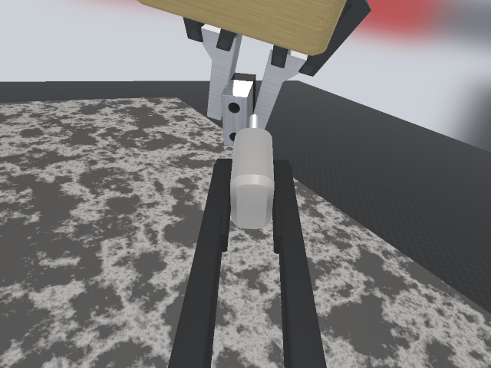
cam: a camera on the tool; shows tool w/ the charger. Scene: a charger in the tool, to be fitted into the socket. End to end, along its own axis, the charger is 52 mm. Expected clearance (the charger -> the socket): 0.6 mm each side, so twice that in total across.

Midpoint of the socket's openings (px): (234, 123)
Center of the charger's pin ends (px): (253, 133)
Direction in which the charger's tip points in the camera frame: [0.03, -0.69, 0.73]
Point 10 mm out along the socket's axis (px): (230, 133)
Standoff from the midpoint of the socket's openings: 8.6 mm
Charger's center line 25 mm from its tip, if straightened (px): (243, 165)
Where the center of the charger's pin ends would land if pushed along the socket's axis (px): (256, 124)
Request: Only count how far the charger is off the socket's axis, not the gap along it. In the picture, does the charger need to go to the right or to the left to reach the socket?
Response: It needs to go to the left.
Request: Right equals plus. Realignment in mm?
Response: -11.4 mm
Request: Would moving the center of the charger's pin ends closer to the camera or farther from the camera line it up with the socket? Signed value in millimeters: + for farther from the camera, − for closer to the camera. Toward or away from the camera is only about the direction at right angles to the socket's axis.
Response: 4.4
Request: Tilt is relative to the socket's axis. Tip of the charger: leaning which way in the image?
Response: Left
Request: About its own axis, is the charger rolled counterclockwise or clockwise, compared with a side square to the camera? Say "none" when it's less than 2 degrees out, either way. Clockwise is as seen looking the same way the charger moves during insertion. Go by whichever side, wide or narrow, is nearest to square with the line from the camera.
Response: none
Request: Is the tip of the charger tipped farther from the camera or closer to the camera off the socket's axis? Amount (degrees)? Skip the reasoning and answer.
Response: 4.6 degrees farther
